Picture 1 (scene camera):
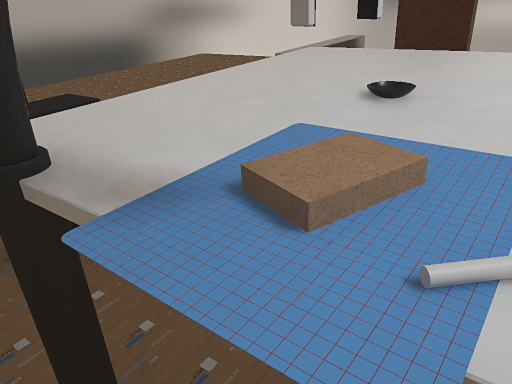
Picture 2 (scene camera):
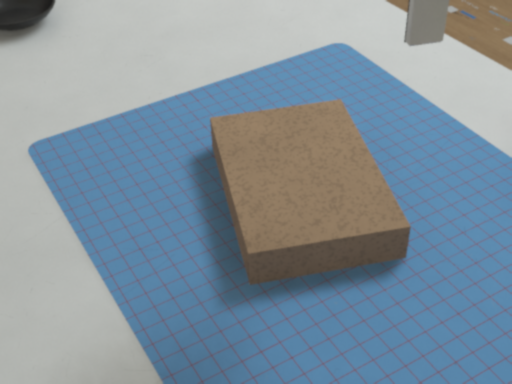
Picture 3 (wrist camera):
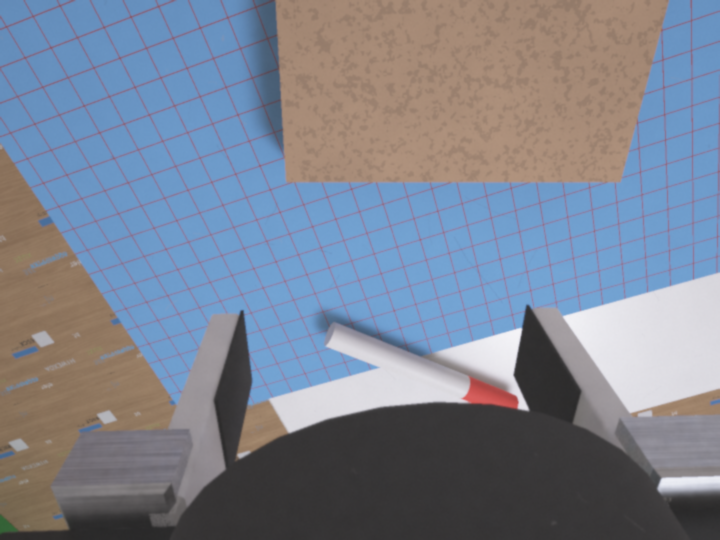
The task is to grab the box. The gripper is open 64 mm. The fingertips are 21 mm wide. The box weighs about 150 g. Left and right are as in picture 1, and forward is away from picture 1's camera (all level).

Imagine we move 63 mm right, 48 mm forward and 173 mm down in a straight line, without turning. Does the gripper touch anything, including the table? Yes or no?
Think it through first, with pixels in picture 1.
Path of the gripper's tip: (337, 22) to (382, 190)
Height above the table: 175 mm to 1 mm
After 159 mm, a finger hits the box at (361, 180).
Answer: Yes
